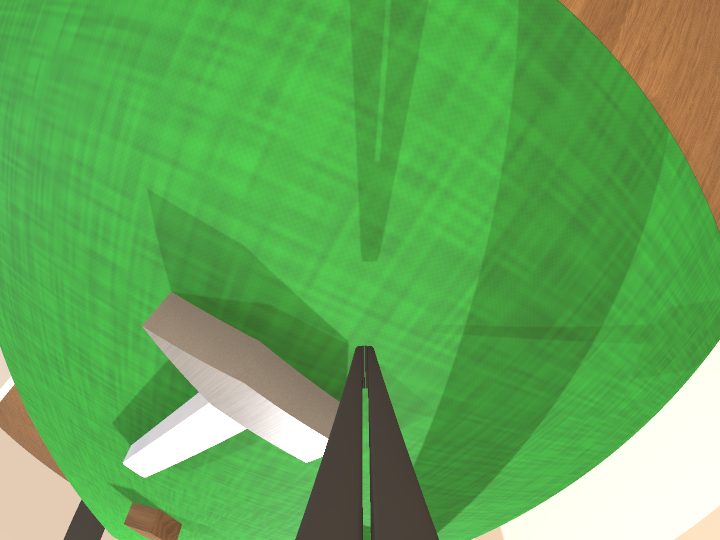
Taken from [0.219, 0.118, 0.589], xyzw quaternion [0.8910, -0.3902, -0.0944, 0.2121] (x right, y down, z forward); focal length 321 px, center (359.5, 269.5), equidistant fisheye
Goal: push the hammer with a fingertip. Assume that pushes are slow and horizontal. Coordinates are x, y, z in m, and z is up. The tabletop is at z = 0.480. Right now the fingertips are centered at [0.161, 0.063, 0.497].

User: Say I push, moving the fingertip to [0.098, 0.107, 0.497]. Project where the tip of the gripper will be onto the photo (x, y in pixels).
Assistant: [195, 369]

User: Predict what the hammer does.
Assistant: It slides, and turns counterclockwise by about 25° (seen from above).

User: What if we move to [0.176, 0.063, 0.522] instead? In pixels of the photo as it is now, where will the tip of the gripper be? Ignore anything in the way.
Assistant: [398, 376]

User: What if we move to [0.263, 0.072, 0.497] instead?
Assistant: [561, 135]

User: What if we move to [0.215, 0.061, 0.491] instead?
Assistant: [474, 248]

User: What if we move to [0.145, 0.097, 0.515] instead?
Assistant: [251, 355]
